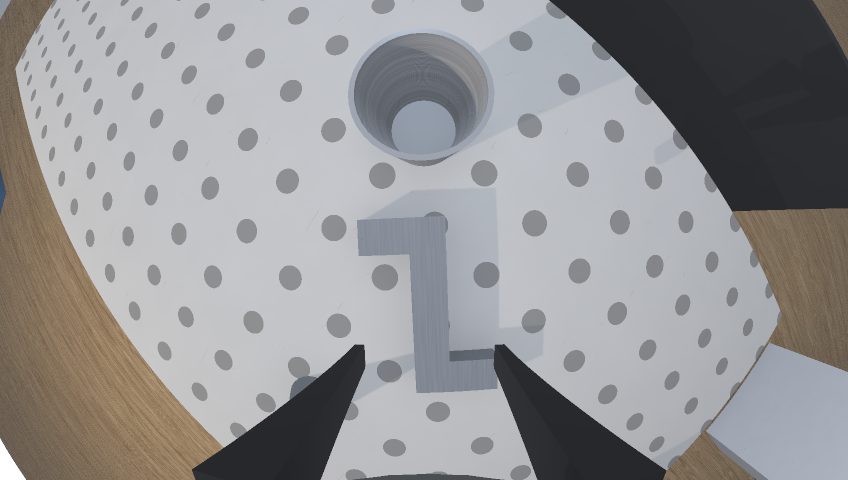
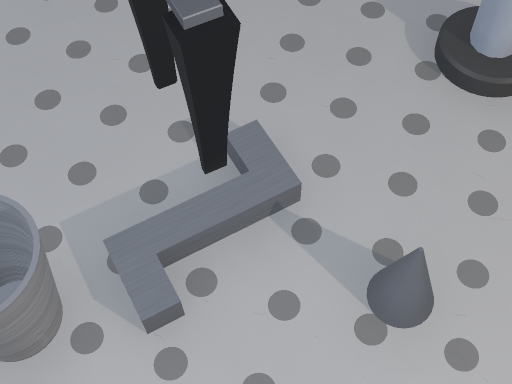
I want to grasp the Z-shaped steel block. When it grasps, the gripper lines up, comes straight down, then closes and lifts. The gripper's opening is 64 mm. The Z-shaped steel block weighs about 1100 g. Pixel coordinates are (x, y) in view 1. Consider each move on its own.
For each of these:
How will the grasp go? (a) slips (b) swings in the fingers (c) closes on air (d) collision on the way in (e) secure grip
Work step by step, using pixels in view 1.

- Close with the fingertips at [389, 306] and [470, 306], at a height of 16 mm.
Way in: clear.
The fingers overlap it by 8 mm from their tips.
Width at the pads: 27 mm
Once gripped, the pads press on it head-on.
Weight: about 1100 g
Center of mass: [430, 306], 1 mm horizontally from the middle of where it's gripped
The pads can hold that.
Answer: e

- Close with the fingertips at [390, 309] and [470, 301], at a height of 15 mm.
Way in: clear.
The fingers overlap it by 9 mm from their tips.
Width at the pads: 28 mm
Once gripped, the pads press on it head-on.
Weight: about 1100 g
Center of mass: [430, 306], 1 mm horizontally from the middle of where it's gripped
The pads can hold that.
Answer: e

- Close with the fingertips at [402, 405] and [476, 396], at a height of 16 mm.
Way in: clear.
Between the pads: nothing. They close 4 mm to the side of it.
Answer: c

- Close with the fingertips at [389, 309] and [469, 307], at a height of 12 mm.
Way in: clear.
The fingers overlap it by 12 mm from their tips.
Width at the pads: 27 mm
Once gripped, the pads press on it head-on.
Weight: about 1100 g
Center of mass: [430, 306], 2 mm horizontally from the middle of where it's gripped
The pads can hold that.
Answer: e
